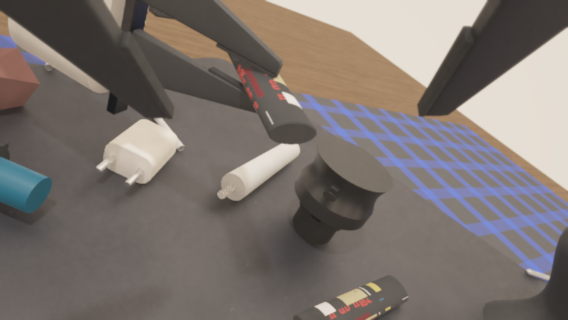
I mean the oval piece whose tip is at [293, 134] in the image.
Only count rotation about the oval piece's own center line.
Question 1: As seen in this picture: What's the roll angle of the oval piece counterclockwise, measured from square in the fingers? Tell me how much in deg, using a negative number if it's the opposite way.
8
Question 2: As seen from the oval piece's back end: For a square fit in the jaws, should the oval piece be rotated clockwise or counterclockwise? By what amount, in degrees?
Counterclockwise, 8 deg
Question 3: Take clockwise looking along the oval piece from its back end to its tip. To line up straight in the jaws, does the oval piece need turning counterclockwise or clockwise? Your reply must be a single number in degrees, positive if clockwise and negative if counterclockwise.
-8
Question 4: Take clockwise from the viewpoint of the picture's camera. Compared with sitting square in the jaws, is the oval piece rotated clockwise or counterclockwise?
Counterclockwise
